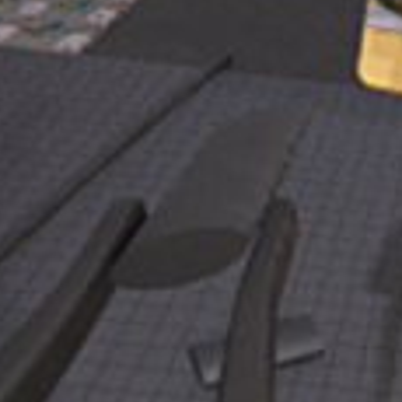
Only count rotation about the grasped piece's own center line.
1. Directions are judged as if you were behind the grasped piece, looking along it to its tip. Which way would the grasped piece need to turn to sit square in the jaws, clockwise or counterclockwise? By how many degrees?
Clockwise, 19.1°
